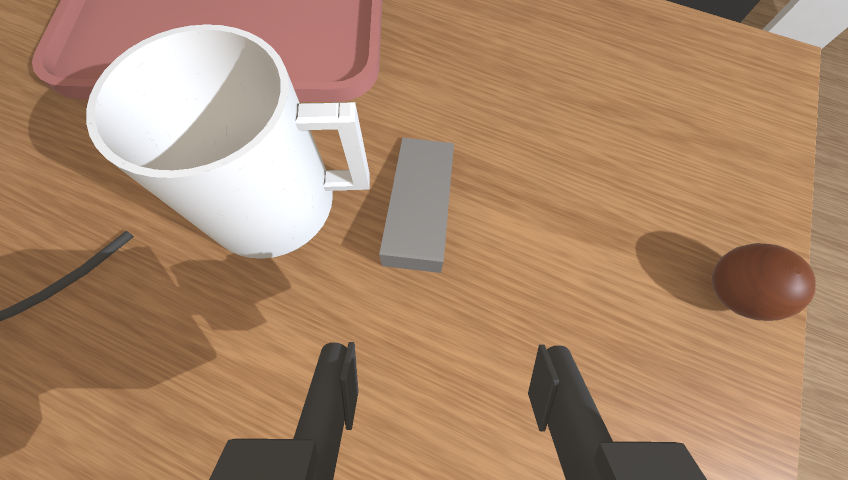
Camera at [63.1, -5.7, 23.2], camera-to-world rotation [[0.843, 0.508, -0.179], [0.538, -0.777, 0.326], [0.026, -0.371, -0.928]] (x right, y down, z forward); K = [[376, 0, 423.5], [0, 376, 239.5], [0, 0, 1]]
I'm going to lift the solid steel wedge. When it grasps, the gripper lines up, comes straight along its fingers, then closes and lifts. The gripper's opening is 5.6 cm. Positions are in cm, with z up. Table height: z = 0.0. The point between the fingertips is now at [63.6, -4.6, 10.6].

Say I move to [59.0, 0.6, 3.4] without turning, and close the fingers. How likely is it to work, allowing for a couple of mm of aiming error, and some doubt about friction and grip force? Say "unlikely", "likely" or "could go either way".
unlikely

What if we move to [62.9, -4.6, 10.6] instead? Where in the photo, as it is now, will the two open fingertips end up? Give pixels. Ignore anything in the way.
[338, 354] and [512, 356]

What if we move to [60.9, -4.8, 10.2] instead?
[288, 327] and [454, 330]
